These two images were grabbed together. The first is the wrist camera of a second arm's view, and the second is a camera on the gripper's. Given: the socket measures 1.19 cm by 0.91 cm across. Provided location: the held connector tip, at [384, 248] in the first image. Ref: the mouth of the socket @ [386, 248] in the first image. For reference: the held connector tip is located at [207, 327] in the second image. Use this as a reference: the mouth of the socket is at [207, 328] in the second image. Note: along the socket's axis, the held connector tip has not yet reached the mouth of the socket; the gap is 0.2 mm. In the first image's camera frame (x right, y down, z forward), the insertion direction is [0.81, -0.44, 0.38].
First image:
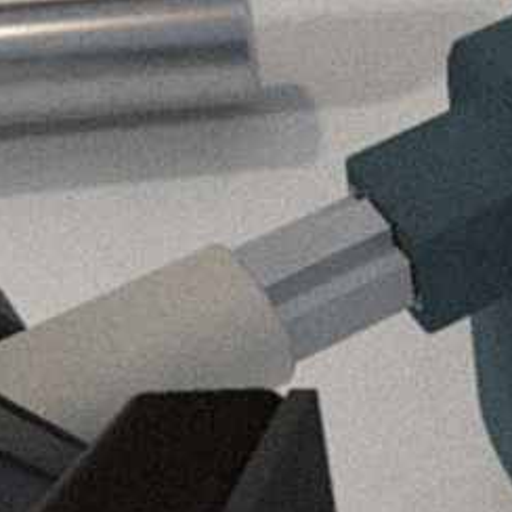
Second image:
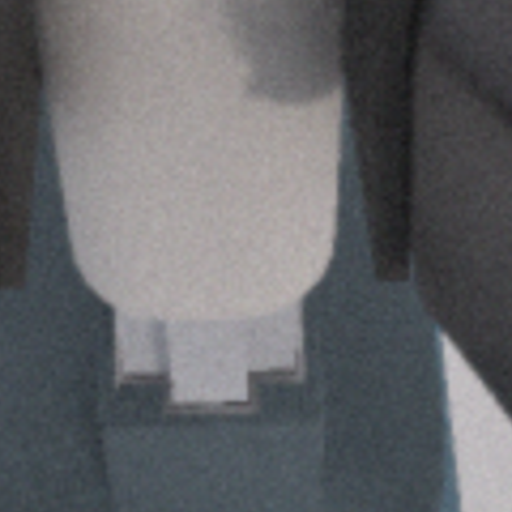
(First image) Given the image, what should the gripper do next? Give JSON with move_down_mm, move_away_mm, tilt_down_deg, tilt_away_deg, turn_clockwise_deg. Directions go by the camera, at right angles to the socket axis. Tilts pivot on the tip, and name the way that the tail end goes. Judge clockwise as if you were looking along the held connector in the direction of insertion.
{"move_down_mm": 0.0, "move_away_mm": 0.0, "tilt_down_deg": 0, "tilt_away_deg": 0, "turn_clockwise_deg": 0}

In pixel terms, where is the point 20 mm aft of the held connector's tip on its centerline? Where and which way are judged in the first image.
[211, 331]

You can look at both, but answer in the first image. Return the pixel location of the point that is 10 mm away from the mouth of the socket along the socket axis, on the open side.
[301, 288]

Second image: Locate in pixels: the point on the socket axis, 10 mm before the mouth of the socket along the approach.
[204, 264]

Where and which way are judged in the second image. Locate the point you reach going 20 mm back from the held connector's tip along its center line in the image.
[199, 193]

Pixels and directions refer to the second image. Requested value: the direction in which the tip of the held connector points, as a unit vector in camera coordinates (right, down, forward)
[0.10, 0.60, 0.79]

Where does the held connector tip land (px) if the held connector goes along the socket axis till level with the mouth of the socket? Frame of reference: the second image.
[207, 328]

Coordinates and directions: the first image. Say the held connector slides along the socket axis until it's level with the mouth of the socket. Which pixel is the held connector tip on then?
[386, 248]
